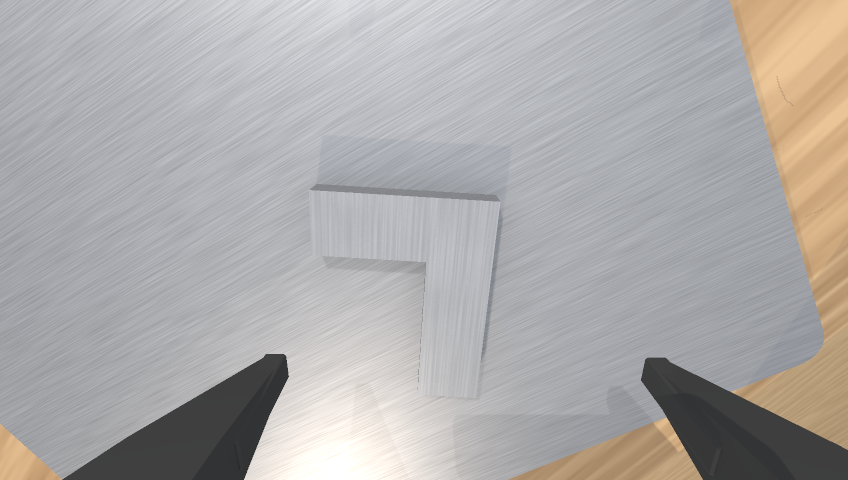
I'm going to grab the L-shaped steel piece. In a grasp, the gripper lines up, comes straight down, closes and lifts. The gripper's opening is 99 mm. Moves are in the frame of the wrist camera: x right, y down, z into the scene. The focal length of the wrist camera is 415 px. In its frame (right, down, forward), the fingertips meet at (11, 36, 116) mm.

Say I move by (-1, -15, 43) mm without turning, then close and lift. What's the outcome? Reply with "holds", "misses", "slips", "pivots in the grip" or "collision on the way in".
holds

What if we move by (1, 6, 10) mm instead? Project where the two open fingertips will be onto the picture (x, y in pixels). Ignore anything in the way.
(301, 376) and (628, 379)

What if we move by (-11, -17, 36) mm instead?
(290, 290) and (560, 292)
